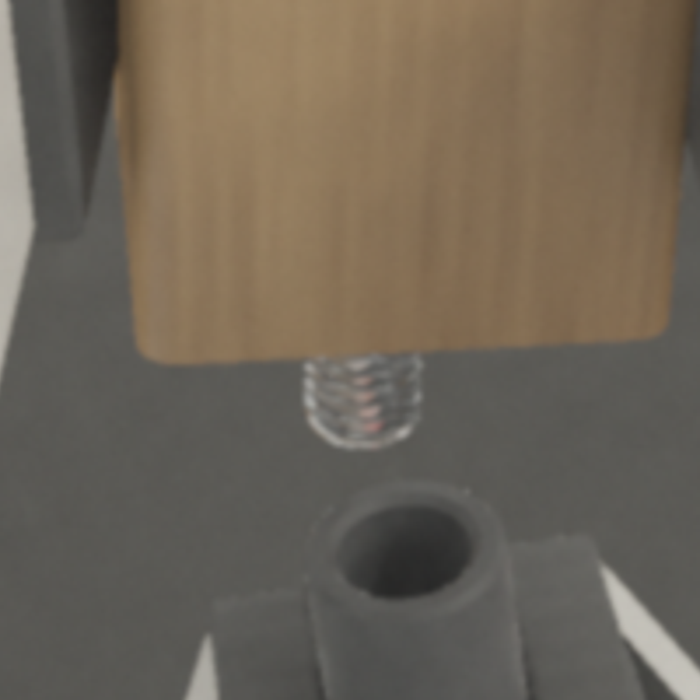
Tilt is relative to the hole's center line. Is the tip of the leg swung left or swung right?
It's swung left.

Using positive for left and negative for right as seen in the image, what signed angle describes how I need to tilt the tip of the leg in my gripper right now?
-9°

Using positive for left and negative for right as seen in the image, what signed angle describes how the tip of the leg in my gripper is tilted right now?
9°

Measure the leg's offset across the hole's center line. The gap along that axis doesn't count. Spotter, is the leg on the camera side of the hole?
Yes

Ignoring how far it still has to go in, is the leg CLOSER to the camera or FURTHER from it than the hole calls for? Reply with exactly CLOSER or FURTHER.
CLOSER

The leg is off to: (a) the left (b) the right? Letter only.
a

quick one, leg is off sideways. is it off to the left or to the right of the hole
to the left

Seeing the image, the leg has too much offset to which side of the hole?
The left
